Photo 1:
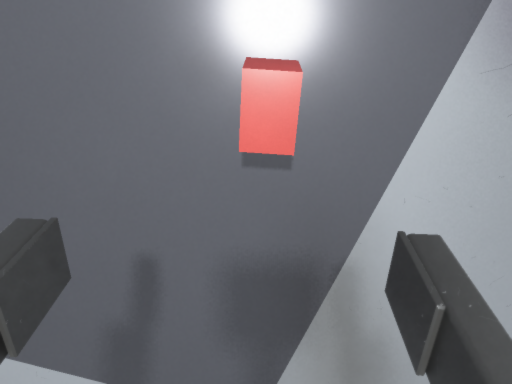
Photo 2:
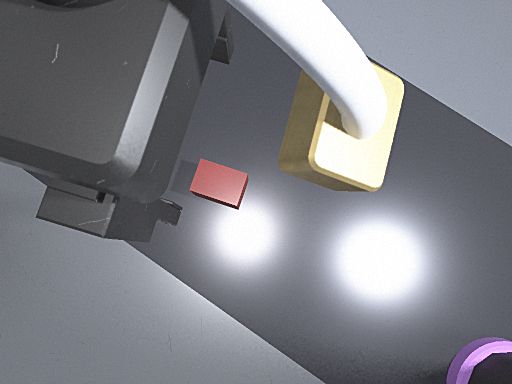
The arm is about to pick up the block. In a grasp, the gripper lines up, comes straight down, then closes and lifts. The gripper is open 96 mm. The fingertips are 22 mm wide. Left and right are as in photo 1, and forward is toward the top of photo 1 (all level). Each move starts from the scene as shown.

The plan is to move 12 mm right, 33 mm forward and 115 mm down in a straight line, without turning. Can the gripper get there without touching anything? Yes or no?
Yes

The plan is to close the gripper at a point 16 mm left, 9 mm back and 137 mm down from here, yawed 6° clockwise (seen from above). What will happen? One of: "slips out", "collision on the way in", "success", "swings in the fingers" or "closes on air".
slips out

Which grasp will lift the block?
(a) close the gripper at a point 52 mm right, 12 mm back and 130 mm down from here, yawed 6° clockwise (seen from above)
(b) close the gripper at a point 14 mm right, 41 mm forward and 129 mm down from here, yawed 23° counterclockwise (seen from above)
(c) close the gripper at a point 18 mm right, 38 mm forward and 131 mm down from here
(c)

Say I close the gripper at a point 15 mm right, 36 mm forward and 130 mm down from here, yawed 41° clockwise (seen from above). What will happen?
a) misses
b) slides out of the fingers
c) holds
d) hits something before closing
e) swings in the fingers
b

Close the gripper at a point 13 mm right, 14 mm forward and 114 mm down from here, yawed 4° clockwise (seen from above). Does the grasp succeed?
Yes

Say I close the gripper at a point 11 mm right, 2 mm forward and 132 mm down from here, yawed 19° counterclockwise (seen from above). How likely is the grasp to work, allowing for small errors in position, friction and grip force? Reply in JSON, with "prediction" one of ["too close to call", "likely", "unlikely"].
{"prediction": "likely"}

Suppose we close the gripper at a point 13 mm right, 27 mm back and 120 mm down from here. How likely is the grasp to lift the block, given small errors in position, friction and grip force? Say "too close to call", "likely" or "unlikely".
unlikely

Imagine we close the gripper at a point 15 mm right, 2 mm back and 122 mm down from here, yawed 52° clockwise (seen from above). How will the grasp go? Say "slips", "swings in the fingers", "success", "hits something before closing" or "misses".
success

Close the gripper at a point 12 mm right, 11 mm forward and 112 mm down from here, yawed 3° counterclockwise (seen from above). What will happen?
It's held firmly, and lifts cleanly.

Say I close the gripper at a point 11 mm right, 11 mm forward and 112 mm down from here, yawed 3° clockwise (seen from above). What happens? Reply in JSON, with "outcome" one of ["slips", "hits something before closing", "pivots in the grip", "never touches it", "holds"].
{"outcome": "holds"}
